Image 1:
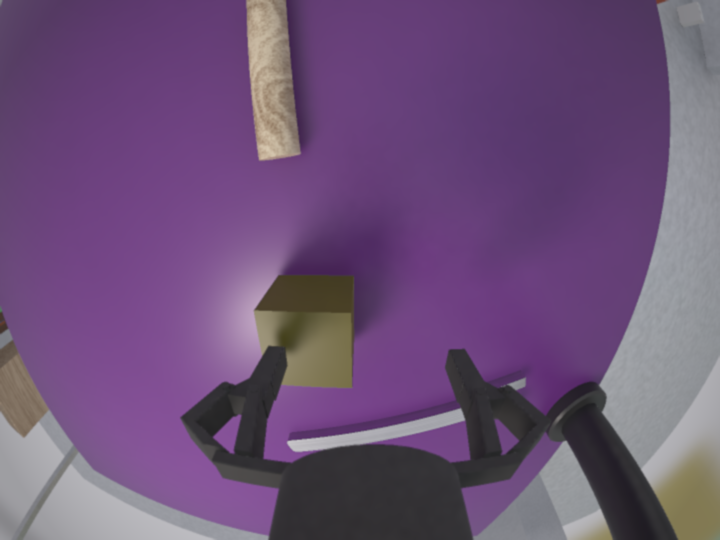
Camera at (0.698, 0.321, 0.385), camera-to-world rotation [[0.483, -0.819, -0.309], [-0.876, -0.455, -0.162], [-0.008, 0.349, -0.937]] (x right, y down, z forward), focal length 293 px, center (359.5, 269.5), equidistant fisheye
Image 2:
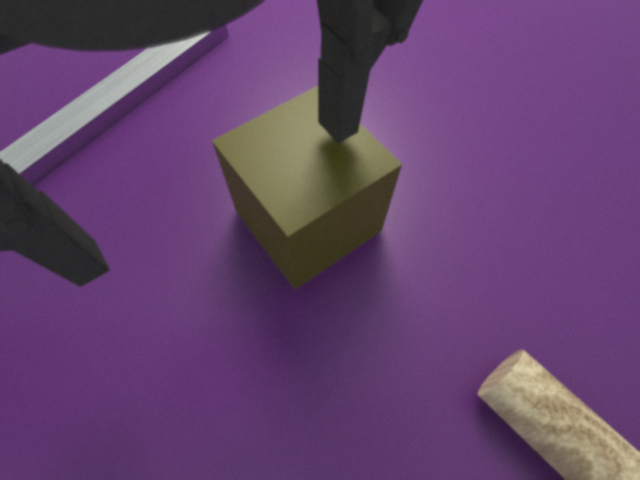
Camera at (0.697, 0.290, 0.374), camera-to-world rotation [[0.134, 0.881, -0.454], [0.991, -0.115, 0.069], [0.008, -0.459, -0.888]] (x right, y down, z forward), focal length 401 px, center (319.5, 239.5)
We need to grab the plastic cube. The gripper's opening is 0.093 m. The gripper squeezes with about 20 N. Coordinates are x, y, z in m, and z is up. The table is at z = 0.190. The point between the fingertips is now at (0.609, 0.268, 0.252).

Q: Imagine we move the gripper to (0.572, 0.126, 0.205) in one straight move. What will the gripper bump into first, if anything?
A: The plastic cube

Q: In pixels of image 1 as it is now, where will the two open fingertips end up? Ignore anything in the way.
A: (430, 411) and (519, 401)

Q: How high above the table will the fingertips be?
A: 0.015 m

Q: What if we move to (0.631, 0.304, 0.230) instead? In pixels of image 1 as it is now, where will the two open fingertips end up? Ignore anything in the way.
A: (255, 282) and (411, 286)

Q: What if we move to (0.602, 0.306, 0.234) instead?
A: (235, 319) and (382, 325)

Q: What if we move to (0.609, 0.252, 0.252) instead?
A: (311, 367) and (466, 367)

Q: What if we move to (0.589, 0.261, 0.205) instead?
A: (299, 340) and (423, 342)

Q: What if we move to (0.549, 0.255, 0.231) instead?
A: (280, 399) and (404, 403)

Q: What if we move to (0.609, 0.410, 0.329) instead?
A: (9, 294) and (112, 314)

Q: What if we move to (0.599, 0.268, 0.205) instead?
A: (295, 327) and (422, 329)
